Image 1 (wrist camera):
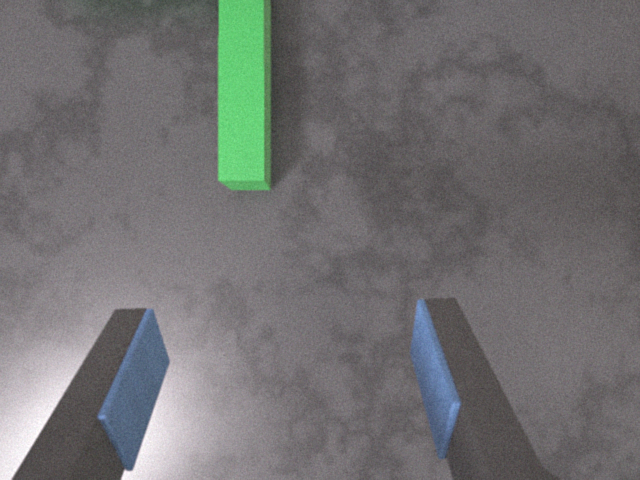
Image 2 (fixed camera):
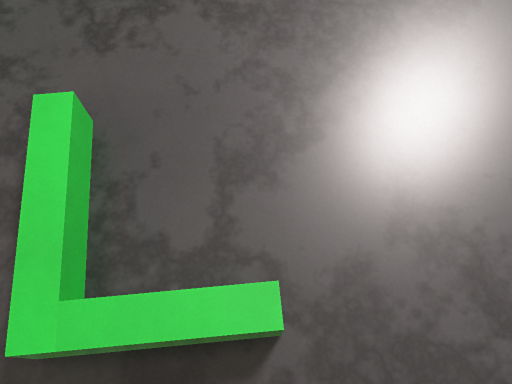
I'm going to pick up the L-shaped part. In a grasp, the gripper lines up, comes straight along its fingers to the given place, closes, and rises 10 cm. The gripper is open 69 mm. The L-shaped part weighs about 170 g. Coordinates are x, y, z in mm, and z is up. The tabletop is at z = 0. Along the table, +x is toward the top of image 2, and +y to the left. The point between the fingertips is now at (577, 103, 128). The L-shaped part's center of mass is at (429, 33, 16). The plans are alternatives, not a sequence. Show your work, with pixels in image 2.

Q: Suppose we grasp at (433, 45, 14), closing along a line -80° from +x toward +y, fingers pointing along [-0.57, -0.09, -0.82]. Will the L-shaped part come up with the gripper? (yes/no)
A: Open fingertips: (19, 263) and (148, 242)
Their height above the table: 14 mm
Way in: clear.
The fingers overlap it by 30 mm from their tips.
Width at the pads: 24 mm
Once gripped, the pads press on it head-on.
Weight: about 170 g
Center of mass: (104, 259)
The pads can hold that.
Answer: yes

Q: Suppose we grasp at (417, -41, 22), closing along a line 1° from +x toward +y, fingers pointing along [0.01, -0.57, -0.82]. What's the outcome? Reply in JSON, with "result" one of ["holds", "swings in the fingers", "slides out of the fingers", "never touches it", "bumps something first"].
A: Open fingertips: (242, 214) and (243, 350)
Their height above the table: 22 mm
Way in: clear.
The fingers overlap it by 20 mm from their tips.
Width at the pads: 27 mm
Once gripped, the pads press on it head-on.
Weight: about 170 g
Center of mass: (104, 259)
The pads can hold that.
Answer: {"result": "holds"}

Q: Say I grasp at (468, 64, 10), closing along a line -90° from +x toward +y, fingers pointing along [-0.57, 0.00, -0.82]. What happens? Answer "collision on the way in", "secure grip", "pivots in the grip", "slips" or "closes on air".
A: Open fingertips: (3, 196) and (122, 194)
Their height above the table: 10 mm
Way in: clear.
The fingers overlap it by 36 mm from their tips.
Width at the pads: 25 mm
Once gripped, the pads press on it head-on.
Weight: about 170 g
Center of mass: (104, 259)
The pads can hold that.
Answer: secure grip
